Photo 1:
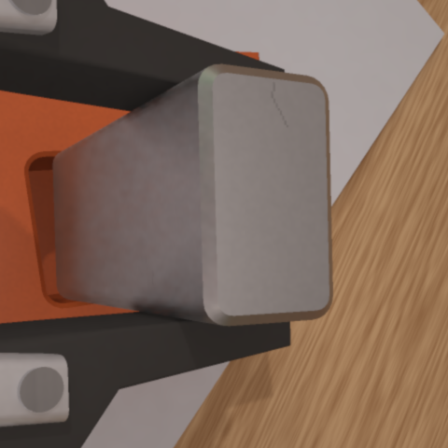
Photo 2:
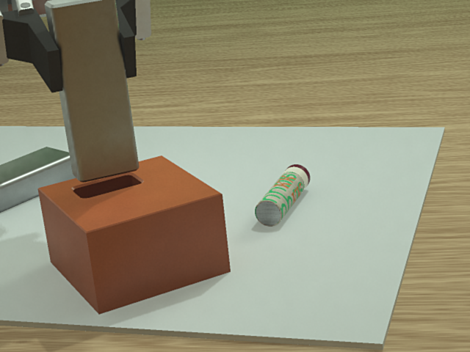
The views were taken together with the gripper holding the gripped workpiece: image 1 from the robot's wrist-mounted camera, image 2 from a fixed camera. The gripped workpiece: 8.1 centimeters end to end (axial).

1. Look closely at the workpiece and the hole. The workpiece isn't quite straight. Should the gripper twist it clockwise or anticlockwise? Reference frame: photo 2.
anticlockwise
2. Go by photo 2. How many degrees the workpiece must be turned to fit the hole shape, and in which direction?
6° counterclockwise
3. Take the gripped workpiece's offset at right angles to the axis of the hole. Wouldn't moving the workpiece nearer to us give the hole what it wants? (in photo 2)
No
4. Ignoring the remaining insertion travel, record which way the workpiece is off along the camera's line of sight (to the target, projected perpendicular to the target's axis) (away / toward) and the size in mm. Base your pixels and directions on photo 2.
Toward, 1.0 mm
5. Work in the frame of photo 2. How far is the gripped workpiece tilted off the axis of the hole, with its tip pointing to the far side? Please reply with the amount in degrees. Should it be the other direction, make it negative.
-2
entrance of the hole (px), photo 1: (83, 227)
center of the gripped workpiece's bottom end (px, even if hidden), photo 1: (97, 225)
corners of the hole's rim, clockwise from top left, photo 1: (27, 156), (115, 153), (134, 293), (49, 306)
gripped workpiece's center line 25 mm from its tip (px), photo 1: (133, 219)
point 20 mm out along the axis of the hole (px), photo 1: (112, 223)
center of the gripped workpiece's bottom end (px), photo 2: (106, 172)
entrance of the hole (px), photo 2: (107, 185)
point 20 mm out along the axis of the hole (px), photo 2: (101, 144)
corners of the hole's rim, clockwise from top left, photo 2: (70, 187), (129, 172), (143, 182), (83, 198)
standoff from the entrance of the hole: 6.5 mm
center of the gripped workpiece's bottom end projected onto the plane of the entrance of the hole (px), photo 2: (108, 185)
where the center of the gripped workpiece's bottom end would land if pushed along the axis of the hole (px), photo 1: (88, 227)
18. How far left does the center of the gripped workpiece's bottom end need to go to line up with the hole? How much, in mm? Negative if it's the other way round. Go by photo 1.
+1.1
